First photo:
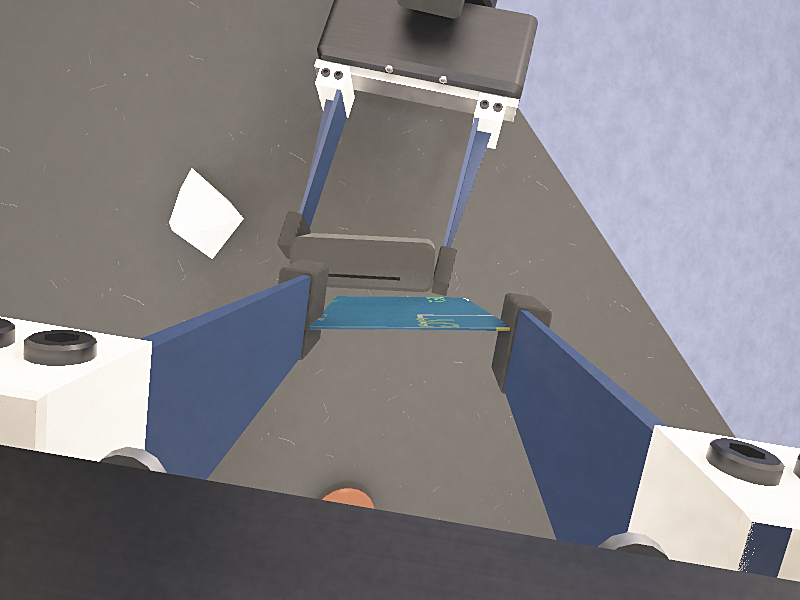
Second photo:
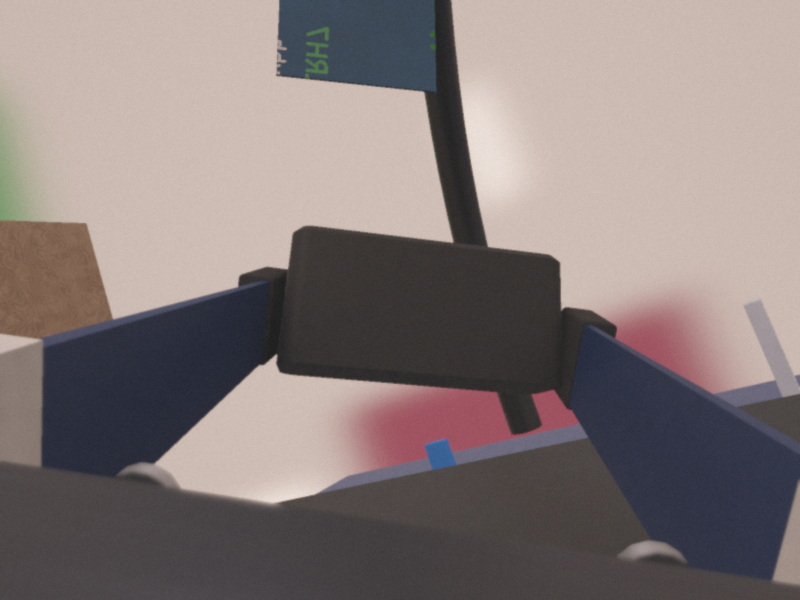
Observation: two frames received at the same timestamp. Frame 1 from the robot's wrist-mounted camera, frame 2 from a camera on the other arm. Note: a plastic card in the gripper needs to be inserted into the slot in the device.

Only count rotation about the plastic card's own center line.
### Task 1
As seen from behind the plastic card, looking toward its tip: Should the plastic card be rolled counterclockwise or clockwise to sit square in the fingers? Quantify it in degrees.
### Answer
8° clockwise

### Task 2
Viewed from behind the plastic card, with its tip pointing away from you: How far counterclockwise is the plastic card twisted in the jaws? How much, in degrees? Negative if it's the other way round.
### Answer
8

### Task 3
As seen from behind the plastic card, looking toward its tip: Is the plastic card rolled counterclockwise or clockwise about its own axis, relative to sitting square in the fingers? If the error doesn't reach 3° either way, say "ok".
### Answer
Counterclockwise
